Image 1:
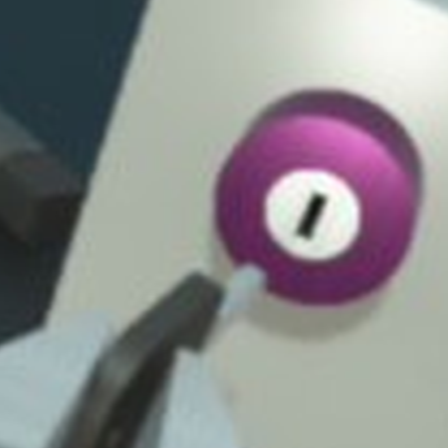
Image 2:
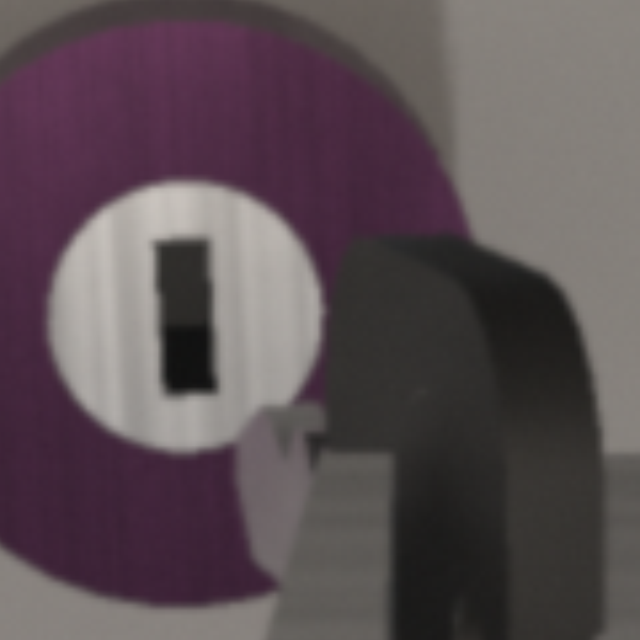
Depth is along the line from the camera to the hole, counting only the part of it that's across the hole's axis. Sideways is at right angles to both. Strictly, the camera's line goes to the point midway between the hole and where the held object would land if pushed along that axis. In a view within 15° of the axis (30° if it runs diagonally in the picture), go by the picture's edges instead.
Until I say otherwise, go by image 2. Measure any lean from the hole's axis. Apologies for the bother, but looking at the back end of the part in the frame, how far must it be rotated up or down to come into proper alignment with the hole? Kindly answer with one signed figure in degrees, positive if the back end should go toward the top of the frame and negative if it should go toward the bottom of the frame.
-3°
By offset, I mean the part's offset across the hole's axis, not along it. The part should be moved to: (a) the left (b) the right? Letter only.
a
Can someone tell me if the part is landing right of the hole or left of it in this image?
It's landing right of it.
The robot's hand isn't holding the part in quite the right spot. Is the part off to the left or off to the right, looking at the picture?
It's off to the right.
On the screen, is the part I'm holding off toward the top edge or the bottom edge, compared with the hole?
bottom
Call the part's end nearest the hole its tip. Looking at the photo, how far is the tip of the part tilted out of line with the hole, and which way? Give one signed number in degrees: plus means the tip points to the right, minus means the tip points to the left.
-11°
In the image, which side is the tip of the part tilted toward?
Left
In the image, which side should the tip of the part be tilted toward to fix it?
Right
